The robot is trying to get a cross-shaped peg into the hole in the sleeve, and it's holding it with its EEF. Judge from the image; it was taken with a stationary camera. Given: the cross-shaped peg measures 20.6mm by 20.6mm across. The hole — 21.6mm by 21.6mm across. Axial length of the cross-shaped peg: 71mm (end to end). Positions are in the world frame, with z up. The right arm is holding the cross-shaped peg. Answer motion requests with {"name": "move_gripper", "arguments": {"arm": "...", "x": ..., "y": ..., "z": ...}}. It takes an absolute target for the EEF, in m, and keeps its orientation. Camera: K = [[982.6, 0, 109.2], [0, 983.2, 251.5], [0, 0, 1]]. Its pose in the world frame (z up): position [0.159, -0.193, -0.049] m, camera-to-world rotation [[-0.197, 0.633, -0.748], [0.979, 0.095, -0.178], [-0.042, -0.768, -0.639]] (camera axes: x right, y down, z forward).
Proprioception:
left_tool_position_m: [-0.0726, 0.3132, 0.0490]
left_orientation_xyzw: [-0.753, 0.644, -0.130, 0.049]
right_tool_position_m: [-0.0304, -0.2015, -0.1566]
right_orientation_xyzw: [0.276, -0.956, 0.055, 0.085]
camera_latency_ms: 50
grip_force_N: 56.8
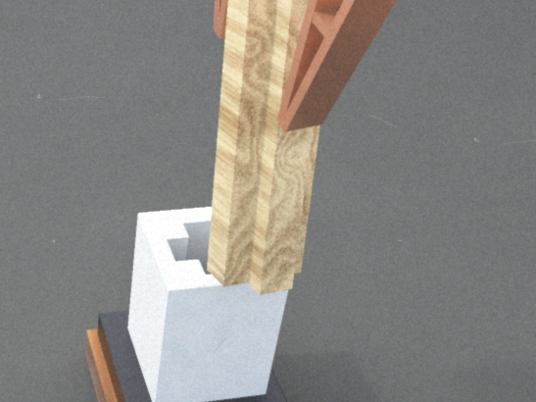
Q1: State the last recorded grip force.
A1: 56.8 N

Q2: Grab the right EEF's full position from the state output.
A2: [-0.0304, -0.2015, -0.1566]

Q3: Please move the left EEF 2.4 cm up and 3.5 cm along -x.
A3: {"name": "move_gripper", "arguments": {"arm": "left", "x": -0.1076, "y": 0.3132, "z": 0.0730}}
